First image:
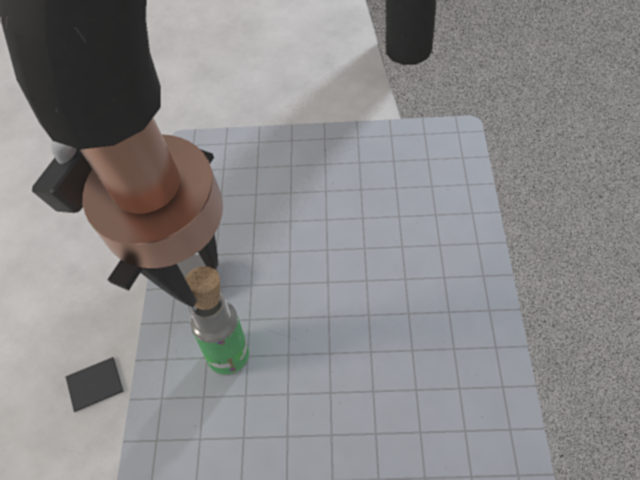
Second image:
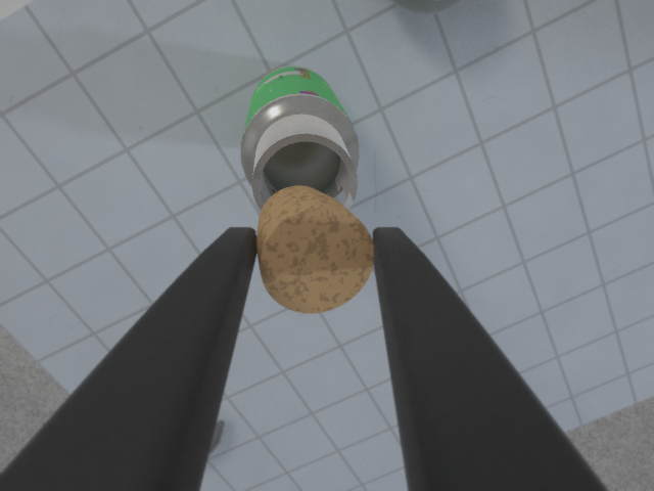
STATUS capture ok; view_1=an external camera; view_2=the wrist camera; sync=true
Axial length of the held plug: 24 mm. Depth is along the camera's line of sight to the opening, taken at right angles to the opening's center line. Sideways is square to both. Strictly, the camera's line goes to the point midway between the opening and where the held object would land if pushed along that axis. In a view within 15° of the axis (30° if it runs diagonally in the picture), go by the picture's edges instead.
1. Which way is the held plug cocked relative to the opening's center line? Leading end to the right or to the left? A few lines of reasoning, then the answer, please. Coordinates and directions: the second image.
Leading end at (296, 222)
20 mm back along its center line: (314, 254)
If it were straight, that would be at (300, 257)
The difference has a component of 14.5 px to the right
At about 4.31 px/mm, that's 14.5 / 4.31 = 3.4 mm
Its rear end leans asin(3.4 / 20) = 10° that way, so its leading end points to the left
So: Left

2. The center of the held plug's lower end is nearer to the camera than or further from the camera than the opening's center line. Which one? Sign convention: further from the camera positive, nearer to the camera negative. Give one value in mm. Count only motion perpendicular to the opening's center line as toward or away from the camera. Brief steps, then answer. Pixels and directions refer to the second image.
The second image: leading end at (296, 222), opening at (305, 186)
The first image: leading end at (206, 299), opening at (206, 302)
Let g be the gap along the axis, d the offset away from the second image's camera, and s the offset to the right in the second image
s ≈ -3.6 mm
In the second image it looks 9.3 mm out along the axis: 0.34 g + 0.94 d + 0.03 s = 9.3
In the first image it looks 2.6 mm out along the axis: 0.52 g - 0.6 d + 0.61 s = 2.6
Solving: g = 14.7 mm, d = 4.7 mm
So: 4.7

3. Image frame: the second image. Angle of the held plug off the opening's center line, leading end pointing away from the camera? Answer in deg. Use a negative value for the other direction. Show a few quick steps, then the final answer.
Leading end at (296, 222)
20 mm back along its center line: (314, 254)
If it were straight, that would be at (300, 257)
The difference has a component of 0.5 px nearer to the camera
At about 3.82 px/mm, that's 0.5 / 3.82 = 0.1 mm
Its rear end leans asin(0.1 / 20) = 0° that way
So: 0

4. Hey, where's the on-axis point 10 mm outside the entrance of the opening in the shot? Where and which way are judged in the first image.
(204, 296)

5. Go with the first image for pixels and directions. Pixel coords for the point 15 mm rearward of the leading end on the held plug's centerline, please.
(203, 287)

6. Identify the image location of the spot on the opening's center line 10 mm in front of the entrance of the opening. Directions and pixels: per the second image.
(307, 198)

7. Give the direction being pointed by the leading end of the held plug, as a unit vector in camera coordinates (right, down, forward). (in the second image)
[-0.26, -0.41, 0.88]

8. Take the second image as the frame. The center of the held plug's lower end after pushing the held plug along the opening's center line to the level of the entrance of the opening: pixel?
(295, 202)

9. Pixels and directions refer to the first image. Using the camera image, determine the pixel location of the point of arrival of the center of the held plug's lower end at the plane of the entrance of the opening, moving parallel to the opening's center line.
(209, 308)
